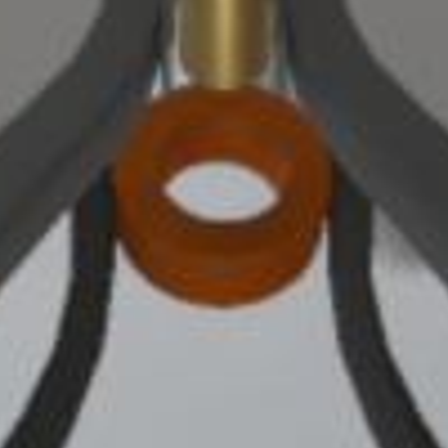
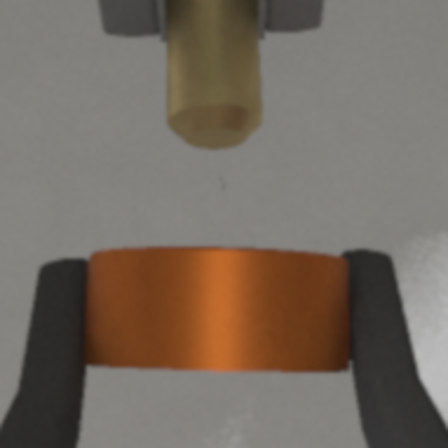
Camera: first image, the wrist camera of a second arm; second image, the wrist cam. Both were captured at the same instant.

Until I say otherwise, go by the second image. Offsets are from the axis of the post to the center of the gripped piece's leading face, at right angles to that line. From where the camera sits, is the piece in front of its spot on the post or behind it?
in front
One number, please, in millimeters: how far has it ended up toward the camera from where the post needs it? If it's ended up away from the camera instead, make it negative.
+1.8 mm
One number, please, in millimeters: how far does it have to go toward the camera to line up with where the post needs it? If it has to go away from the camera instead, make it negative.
-1.8 mm
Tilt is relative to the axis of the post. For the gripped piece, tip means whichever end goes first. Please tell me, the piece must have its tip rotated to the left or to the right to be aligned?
To the left.
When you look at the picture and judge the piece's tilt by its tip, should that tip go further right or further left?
The tip should go further left.
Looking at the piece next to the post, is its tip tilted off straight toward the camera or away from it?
Its tip is tilted off toward the camera.
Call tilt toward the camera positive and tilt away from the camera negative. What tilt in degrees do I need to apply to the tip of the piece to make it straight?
-10°
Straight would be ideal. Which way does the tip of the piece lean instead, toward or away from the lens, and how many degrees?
Toward the lens, 10°
